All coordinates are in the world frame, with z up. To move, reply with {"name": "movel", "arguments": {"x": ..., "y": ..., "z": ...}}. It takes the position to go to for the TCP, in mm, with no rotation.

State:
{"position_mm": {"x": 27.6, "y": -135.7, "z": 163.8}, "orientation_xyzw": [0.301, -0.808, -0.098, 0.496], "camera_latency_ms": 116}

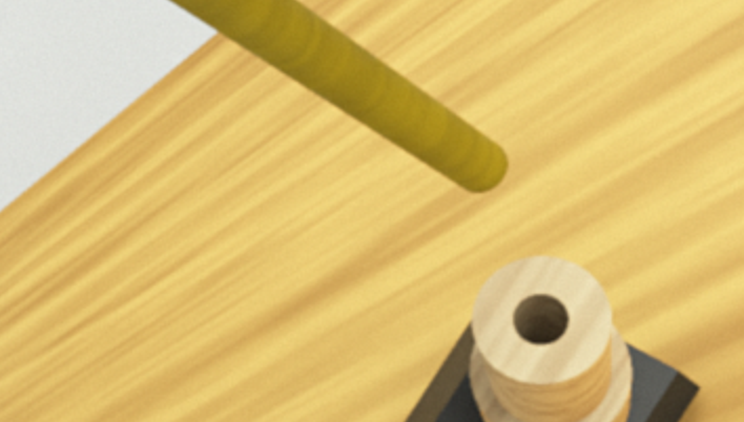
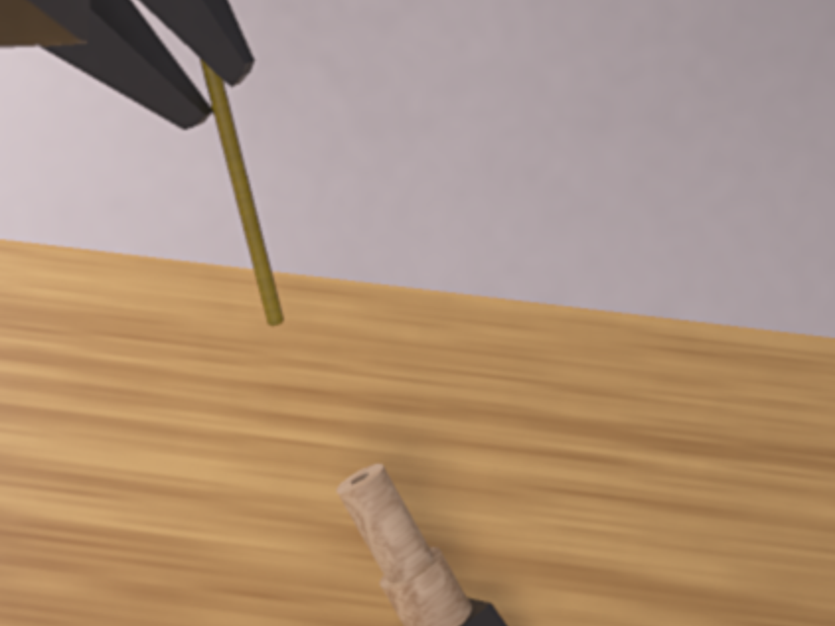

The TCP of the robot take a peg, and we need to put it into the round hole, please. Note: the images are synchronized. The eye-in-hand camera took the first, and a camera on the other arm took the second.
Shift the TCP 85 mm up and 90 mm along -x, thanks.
{"name": "movel", "arguments": {"x": -62.4, "y": -135.7, "z": 248.8}}
